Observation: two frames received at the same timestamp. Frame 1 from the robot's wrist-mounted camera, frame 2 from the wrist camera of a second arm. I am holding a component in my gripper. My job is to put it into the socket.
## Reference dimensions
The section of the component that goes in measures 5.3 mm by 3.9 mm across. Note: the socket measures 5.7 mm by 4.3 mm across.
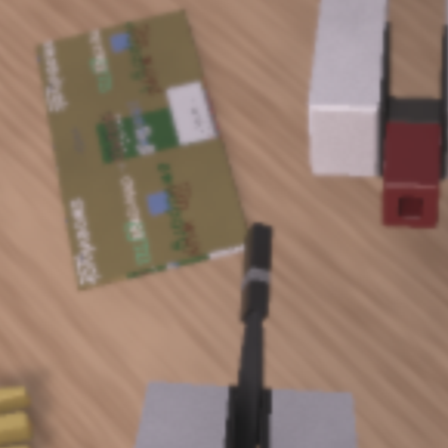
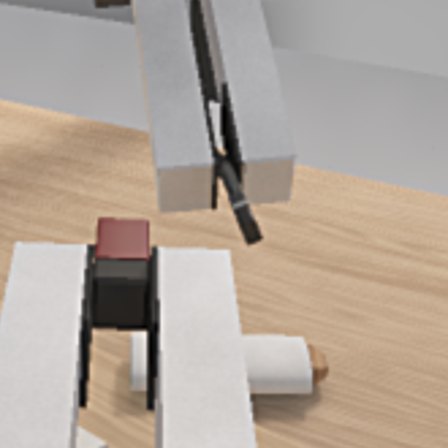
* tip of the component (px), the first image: [259, 230]
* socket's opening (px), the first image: [410, 208]
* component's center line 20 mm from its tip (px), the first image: [253, 327]
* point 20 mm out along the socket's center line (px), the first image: [406, 295]
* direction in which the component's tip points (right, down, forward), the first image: [0.06, -0.85, 0.53]
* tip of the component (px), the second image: [251, 233]
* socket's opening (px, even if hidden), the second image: [122, 242]
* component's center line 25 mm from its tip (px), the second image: [234, 192]
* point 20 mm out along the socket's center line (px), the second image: [123, 197]
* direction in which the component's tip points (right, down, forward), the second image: [0.05, 0.28, -0.96]
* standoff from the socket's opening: 6.6 mm
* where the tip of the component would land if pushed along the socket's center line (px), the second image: [254, 249]
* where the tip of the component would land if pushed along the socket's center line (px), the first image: [263, 203]

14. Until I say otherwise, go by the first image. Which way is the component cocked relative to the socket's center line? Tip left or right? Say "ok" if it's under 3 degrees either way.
left

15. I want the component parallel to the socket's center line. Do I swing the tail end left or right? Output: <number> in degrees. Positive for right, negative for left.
-4

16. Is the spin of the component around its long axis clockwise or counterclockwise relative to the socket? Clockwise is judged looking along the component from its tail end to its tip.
clockwise

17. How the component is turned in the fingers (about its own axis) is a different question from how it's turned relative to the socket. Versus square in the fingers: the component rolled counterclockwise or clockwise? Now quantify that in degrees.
Hard to tell from this view: somewhere between 39 degrees clockwise and 10 degrees clockwise. I'd look again from closer, or from another side.

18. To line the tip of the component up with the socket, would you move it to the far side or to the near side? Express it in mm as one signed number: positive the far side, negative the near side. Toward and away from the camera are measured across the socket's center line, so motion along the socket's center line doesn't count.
-2.8

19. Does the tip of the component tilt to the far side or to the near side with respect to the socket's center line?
near side

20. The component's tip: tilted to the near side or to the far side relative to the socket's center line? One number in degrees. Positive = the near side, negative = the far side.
7

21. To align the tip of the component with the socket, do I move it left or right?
right

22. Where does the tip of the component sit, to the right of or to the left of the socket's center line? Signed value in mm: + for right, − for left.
-26.8

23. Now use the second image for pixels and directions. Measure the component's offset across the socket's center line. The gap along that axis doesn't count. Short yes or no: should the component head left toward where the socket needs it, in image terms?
Yes

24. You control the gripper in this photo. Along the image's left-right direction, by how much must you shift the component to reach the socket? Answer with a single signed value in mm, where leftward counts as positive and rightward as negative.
+26.6 mm
